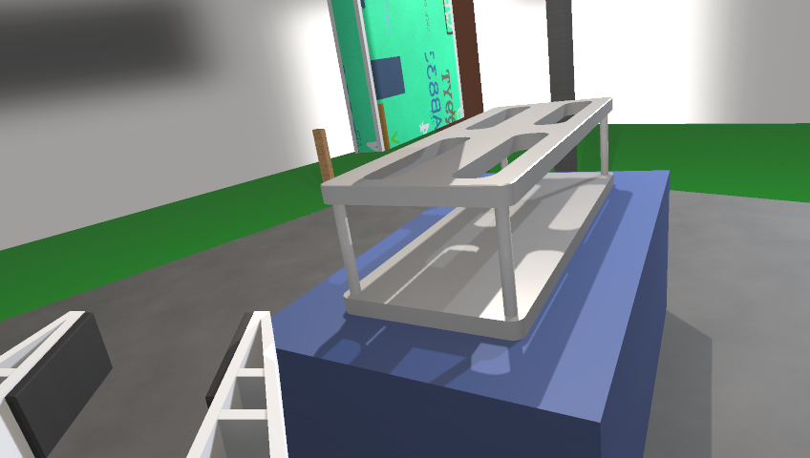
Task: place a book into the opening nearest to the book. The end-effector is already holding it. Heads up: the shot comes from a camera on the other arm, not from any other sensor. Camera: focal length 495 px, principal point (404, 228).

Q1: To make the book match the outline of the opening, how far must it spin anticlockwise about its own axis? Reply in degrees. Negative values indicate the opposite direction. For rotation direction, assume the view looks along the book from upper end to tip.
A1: 0

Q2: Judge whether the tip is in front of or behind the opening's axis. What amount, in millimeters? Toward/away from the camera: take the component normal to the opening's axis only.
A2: Can't tell exactly from this view: somewhere between 3.0 mm in front and 8.0 mm behind. I'd look again from closer, or from another side.

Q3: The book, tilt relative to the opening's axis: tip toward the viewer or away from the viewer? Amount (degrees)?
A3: 0°

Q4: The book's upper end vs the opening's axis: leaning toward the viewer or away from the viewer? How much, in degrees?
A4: 0°

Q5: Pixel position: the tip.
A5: (415, 132)

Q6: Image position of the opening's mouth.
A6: (423, 155)

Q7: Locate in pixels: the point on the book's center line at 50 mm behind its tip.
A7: (399, 16)

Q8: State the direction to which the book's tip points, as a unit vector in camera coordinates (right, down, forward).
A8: [0.15, 0.94, 0.32]

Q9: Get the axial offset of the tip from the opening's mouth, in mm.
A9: 10.6 mm

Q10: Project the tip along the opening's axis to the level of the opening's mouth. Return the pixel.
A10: (419, 155)

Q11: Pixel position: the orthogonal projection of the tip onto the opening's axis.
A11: (419, 132)
